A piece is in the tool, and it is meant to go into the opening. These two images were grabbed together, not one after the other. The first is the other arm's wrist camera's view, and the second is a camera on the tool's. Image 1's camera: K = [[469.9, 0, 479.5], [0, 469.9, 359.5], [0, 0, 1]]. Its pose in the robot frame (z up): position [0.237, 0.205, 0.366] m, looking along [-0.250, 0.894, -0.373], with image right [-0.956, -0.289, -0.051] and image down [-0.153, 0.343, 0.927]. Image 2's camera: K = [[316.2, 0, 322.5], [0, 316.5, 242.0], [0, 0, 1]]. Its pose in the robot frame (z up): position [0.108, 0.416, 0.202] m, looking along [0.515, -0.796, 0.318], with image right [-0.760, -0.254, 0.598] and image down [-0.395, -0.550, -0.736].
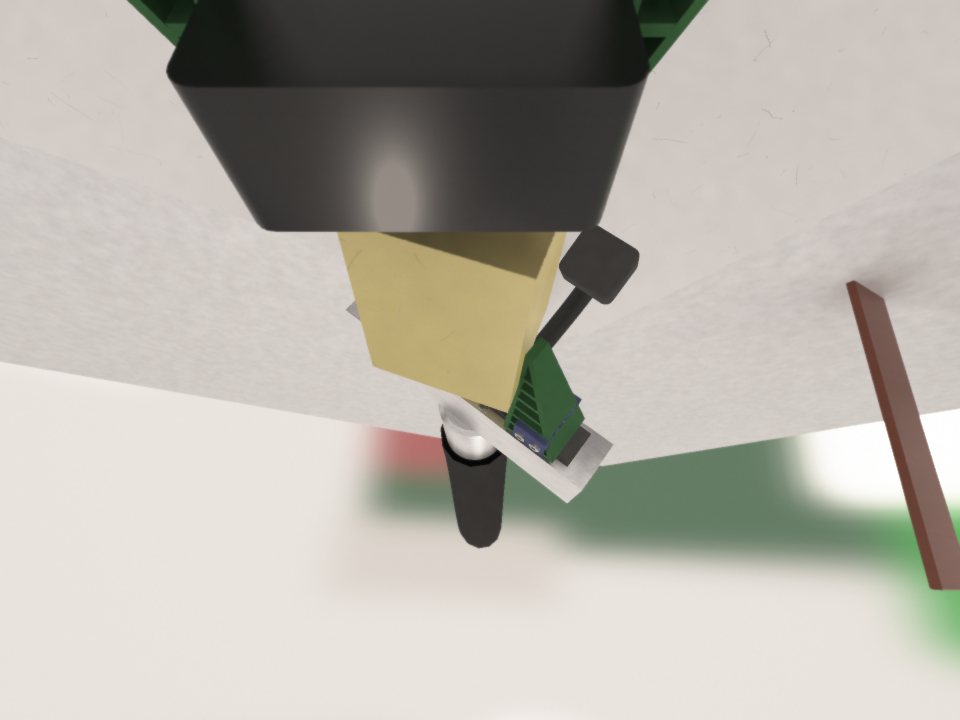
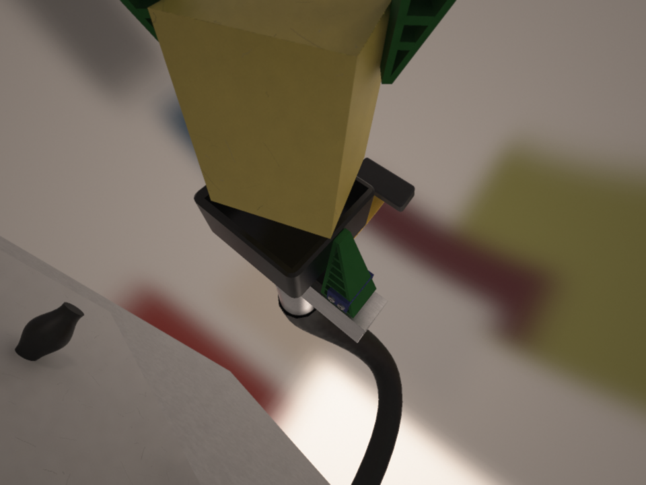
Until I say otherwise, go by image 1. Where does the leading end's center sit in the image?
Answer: (470, 184)

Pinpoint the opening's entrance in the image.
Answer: (441, 125)

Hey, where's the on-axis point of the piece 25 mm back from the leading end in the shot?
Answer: (468, 247)

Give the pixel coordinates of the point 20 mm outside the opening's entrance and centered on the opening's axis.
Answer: (446, 186)

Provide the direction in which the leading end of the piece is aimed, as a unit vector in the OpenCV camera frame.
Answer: [0.05, -0.55, -0.84]

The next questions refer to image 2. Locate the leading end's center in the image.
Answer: (293, 177)

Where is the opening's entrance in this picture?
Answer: (287, 193)

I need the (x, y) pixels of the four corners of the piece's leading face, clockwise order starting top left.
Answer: (265, 129), (364, 157), (330, 239), (211, 200)

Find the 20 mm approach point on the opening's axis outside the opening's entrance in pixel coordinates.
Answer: (285, 169)

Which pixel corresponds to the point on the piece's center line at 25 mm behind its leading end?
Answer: (293, 134)

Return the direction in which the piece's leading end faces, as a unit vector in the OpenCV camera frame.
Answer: [-0.07, 0.57, 0.82]

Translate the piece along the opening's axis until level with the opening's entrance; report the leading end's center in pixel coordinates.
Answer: (295, 201)

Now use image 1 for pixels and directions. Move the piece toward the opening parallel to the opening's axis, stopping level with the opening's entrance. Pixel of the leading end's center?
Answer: (468, 122)

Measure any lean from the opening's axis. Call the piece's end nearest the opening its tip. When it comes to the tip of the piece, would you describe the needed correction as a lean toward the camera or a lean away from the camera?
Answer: Toward

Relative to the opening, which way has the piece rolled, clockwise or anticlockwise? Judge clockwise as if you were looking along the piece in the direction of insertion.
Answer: anticlockwise

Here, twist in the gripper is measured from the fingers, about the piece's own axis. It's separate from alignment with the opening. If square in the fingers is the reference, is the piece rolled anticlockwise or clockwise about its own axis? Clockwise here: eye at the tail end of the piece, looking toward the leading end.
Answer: clockwise

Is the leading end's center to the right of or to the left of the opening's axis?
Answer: right

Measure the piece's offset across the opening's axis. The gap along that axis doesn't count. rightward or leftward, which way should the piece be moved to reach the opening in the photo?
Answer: leftward

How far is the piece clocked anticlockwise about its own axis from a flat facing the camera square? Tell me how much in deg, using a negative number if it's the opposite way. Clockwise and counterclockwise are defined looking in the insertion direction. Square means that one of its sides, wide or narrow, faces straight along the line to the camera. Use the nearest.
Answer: +19

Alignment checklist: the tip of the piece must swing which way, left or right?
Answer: left

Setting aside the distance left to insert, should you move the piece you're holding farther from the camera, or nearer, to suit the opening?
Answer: Nearer
